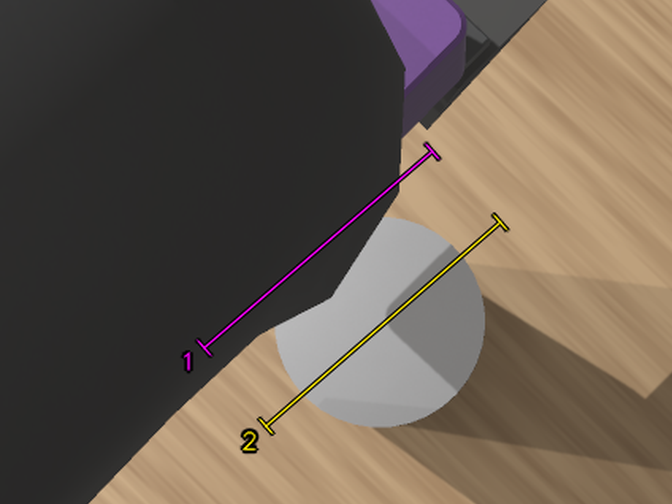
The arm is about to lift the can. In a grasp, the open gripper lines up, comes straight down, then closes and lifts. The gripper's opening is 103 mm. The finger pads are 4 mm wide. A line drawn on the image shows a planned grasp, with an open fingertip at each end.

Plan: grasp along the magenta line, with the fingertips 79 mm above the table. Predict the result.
It slips out as the fingers close.
